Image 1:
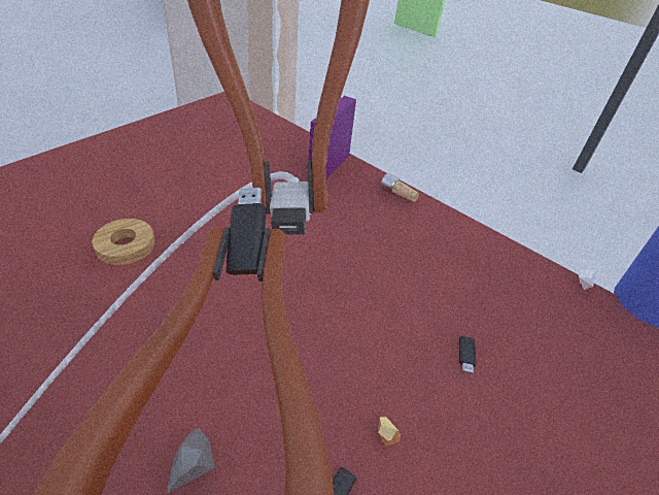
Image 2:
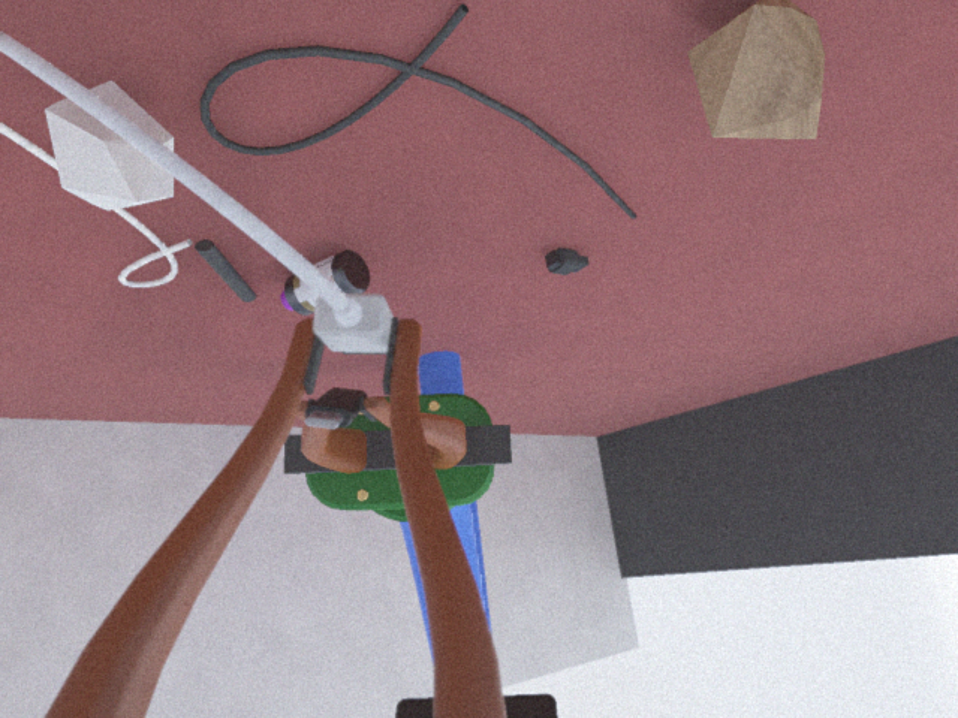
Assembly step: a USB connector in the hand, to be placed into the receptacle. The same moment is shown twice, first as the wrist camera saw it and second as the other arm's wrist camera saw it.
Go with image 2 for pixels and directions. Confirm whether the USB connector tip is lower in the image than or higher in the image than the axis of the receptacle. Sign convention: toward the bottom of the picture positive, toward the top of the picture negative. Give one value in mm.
20.7

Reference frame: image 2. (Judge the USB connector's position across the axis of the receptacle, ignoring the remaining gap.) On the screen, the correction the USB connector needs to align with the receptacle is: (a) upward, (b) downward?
(a) upward

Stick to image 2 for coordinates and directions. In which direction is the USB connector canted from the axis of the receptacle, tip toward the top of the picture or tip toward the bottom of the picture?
Down

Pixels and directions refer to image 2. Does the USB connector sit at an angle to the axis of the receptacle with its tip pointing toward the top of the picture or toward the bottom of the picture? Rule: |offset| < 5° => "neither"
Down

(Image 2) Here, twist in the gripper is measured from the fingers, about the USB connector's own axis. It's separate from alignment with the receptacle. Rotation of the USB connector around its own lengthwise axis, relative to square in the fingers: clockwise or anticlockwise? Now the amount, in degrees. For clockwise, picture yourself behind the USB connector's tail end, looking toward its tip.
9.0° anticlockwise
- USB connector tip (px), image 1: (250, 189)
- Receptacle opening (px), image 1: (287, 228)
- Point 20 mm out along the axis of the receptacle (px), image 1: (282, 266)
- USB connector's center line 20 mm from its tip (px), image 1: (246, 241)
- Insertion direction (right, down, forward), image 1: [0.03, -0.72, 0.70]
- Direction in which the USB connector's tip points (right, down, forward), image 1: [0.01, -0.93, 0.38]
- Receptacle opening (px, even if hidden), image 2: (368, 341)
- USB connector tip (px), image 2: (321, 423)
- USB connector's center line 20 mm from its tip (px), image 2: (339, 405)
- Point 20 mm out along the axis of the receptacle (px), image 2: (380, 359)
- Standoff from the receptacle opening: 1.2 mm
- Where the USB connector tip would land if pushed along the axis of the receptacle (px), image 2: (319, 422)
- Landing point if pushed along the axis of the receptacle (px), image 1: (251, 187)
